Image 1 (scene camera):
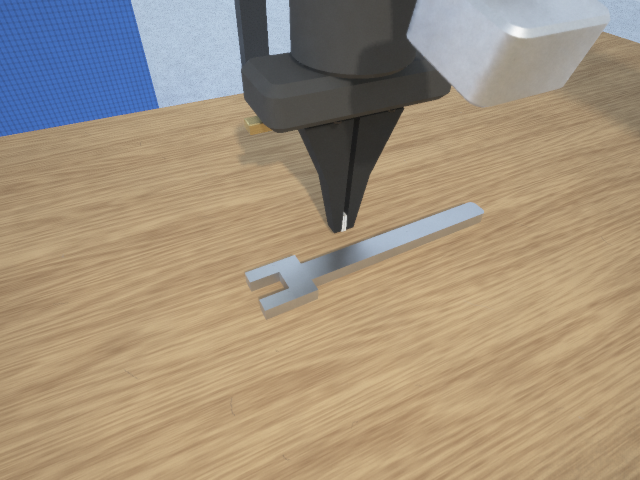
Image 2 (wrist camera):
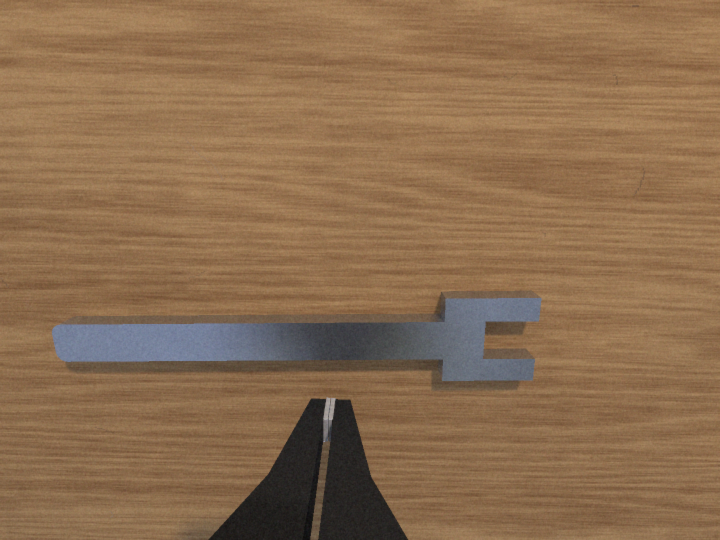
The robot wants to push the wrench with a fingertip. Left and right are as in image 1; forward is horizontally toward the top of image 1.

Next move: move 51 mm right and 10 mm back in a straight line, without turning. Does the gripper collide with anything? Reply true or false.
true
